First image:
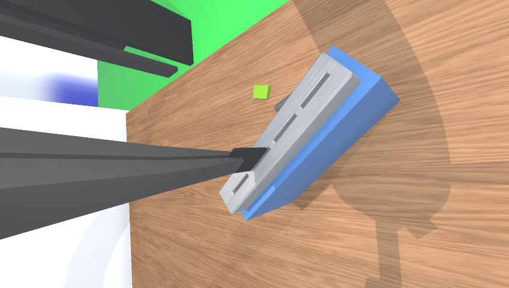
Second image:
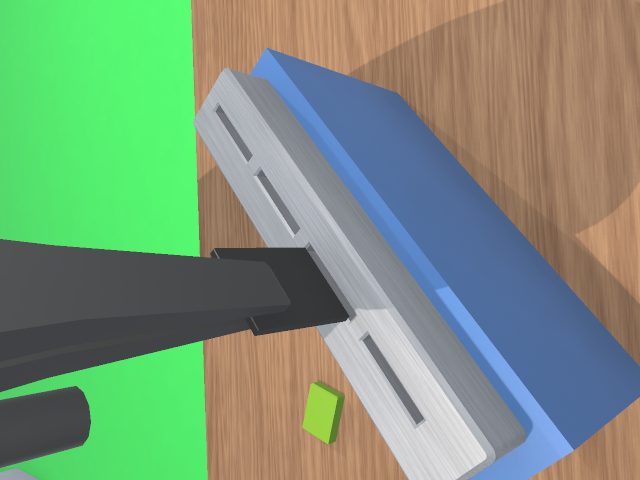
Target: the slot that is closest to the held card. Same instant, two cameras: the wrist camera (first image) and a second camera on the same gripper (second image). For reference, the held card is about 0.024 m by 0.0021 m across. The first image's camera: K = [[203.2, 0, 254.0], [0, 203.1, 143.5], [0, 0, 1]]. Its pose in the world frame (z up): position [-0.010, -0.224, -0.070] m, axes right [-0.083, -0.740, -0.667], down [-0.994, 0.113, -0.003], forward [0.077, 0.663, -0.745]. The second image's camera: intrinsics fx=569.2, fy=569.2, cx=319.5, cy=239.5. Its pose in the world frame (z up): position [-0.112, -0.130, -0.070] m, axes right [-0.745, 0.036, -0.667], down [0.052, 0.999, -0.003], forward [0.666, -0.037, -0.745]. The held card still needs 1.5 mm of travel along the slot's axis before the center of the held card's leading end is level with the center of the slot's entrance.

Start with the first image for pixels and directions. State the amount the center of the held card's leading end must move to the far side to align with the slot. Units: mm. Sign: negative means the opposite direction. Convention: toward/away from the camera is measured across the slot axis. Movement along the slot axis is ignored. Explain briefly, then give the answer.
The first image: leading end at (258, 159), slot at (259, 159)
The second image: leading end at (325, 283), slot at (328, 281)
Let g be the gap along the axis, d the offset away from the first image's camera, and s the offset downward in the first image
s ≈ 0.2 mm
In the first image it looks 1.2 mm out along the axis: 0.65 g + 0.76 d = 1.2
In the second image it looks 0.2 mm across the axis (down is positive): 1.0 d + 0.06 s = 0.2
Solving: g = 1.6 mm, d = 0.2 mm
Final answer: -0.2
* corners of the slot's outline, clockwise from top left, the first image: (267, 146), (270, 149), (252, 171), (250, 168)
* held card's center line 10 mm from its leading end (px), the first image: (249, 160)
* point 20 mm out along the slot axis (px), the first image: (240, 160)
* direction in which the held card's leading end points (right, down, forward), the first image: [0.67, 0.00, 0.75]
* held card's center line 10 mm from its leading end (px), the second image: (299, 285)
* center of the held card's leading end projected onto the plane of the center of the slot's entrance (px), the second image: (328, 282)
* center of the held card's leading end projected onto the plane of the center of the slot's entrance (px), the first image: (259, 159)
